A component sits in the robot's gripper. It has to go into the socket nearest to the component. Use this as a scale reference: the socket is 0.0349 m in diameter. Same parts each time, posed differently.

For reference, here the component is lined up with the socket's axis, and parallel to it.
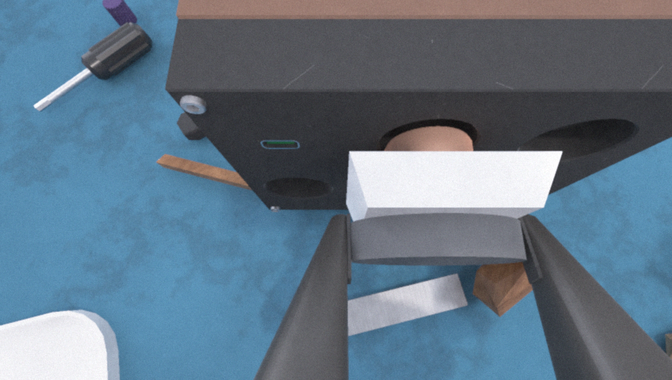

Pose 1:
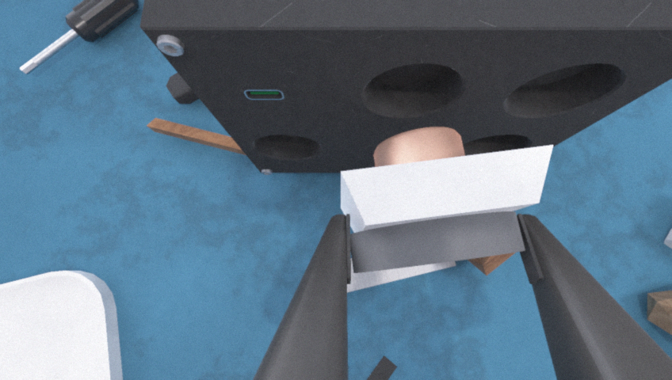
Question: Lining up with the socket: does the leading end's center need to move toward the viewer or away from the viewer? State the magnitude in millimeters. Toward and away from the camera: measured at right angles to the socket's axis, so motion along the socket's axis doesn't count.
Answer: toward, 3 mm
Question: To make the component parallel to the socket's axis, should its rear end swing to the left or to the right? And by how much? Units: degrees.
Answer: left, 7°
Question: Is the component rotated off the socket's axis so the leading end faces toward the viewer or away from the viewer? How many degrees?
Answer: toward, 2°
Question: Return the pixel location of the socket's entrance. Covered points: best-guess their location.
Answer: (412, 94)
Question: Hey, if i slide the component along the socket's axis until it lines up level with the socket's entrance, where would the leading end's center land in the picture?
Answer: (412, 99)

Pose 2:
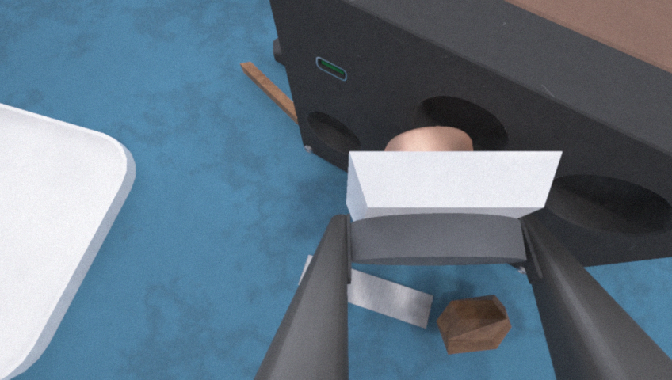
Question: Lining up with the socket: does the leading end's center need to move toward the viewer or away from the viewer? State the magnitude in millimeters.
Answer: toward, 2 mm
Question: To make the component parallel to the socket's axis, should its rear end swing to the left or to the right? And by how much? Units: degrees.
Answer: left, 31°
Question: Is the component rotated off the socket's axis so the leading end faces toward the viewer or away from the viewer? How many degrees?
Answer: toward, 2°
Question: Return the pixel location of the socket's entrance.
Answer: (456, 133)
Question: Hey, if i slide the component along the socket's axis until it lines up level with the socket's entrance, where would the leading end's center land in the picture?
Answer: (437, 127)
